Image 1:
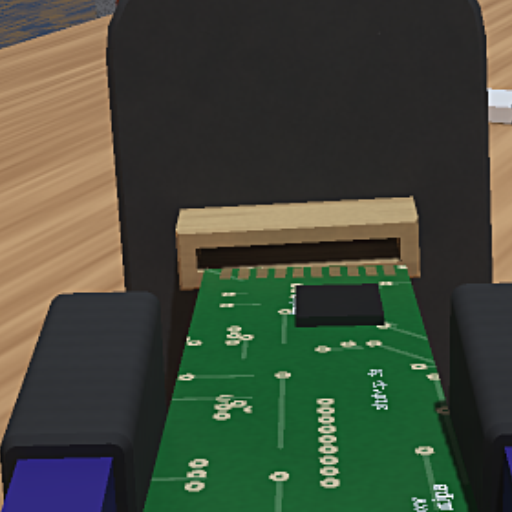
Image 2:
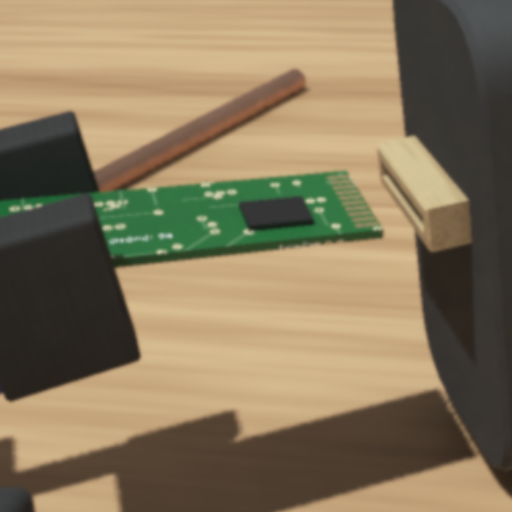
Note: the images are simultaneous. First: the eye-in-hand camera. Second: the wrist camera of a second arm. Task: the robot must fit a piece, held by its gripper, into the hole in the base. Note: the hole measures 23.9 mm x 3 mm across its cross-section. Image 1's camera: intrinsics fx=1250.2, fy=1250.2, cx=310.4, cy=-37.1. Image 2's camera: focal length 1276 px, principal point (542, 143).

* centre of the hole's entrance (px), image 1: (298, 255)
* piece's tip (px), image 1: (305, 273)
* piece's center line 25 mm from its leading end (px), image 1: (306, 354)
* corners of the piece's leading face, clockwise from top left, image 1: (204, 268), (405, 264), (405, 278), (204, 282)
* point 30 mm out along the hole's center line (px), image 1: (299, 384)
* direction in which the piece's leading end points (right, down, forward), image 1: [-0.01, -0.05, 1.00]
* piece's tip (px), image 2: (364, 202)
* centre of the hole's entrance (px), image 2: (401, 195)
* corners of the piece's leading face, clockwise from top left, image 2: (347, 170), (384, 229), (383, 238), (346, 178)
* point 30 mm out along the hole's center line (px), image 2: (216, 235)
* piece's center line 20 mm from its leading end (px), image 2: (239, 215)
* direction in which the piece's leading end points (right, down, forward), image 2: [0.92, -0.08, 0.38]
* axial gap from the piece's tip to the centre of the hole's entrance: 6.4 mm
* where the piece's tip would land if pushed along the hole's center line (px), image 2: (402, 194)
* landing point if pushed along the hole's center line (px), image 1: (304, 250)
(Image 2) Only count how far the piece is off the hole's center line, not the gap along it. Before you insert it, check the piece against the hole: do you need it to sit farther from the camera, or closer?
Farther
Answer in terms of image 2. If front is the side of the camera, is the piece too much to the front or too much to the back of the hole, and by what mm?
Too much to the front, 0.9 mm.
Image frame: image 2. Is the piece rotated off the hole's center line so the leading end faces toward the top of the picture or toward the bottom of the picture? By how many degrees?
6° down
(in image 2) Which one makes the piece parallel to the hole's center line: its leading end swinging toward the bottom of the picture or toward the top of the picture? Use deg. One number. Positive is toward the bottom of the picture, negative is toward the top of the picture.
-6
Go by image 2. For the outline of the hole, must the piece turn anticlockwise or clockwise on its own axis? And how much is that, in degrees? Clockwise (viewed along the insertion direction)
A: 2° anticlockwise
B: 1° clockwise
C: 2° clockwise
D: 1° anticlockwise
A
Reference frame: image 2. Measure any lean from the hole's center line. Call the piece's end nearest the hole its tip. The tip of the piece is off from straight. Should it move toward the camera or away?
toward
